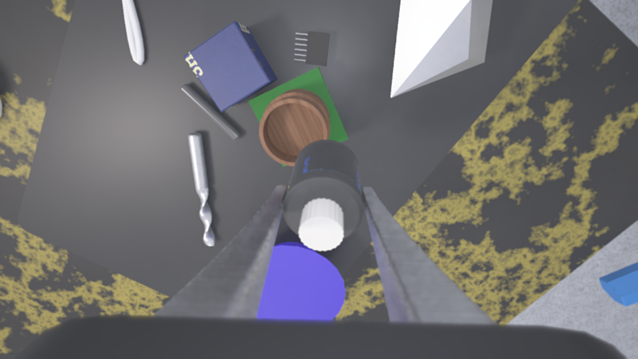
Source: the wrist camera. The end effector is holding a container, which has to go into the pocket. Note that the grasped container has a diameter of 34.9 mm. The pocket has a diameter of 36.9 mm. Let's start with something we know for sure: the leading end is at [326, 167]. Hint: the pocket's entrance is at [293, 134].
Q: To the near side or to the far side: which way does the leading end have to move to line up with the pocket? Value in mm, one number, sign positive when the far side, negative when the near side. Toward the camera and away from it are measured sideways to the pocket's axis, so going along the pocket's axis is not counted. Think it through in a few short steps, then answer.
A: Leading end at [326, 167], pocket at [293, 134]
Gap along the axis ≈ 21.3 mm
Pushed straight in, it lands at [326, 155]
Its miss has a component of 15.1 px to the far side
Scale that way ≈ 1.57 px/mm
Offset = 15.1 / 1.57 = 9.6 mm
Answer: -9.6
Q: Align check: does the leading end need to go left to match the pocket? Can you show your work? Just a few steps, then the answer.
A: Leading end at [326, 167], pocket at [293, 134]
Gap along the axis ≈ 21.3 mm
Pushed straight in, it lands at [326, 155]
Its miss has a component of 36.8 px right
Scale that way ≈ 1.62 px/mm
Offset = 36.8 / 1.62 = 22.7 mm
Answer: Yes
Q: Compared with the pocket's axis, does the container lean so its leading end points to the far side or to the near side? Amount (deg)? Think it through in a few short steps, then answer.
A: If it were straight, the container would be seen about 20° from end-on
It's seen about 28° from end-on
Its rear end leans 28 - 20 = 8° to the far side, so its leading end points to the near side
Answer: Near side, 8 degrees
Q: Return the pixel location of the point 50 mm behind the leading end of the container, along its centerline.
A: [321, 225]
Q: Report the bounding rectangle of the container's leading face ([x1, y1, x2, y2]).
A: [299, 141, 354, 190]
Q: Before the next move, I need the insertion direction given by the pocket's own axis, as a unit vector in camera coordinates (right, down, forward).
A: [0.02, -0.38, 0.92]
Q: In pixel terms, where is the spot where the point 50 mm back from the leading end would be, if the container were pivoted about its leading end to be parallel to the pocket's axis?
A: [327, 210]
